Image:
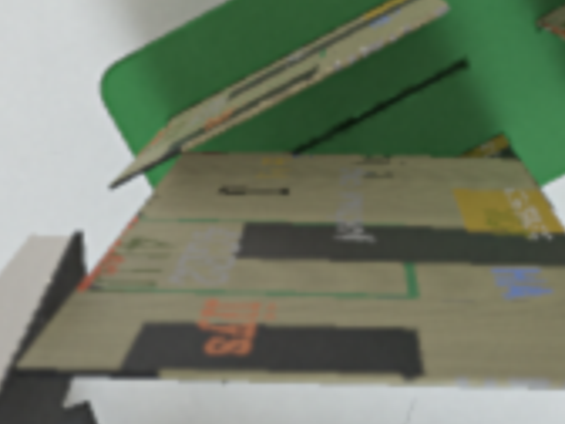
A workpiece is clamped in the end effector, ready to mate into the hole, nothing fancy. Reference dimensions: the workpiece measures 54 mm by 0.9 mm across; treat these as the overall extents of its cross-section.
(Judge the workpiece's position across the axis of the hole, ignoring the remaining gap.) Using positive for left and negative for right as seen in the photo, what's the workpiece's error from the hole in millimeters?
-2.4 mm

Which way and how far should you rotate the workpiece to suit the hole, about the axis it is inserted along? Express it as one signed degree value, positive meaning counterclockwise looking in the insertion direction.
+30°

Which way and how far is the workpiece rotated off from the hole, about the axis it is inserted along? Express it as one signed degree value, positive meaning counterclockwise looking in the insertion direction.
-30°
